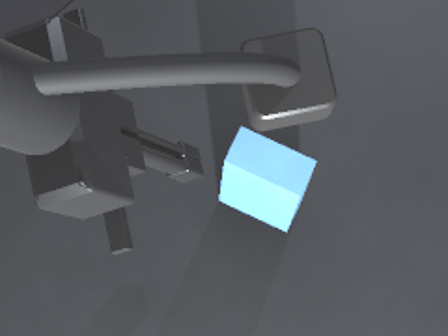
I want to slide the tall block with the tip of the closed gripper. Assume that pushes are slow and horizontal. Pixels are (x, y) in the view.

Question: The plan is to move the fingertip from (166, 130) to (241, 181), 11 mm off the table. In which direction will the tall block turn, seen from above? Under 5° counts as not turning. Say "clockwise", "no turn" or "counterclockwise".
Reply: no turn
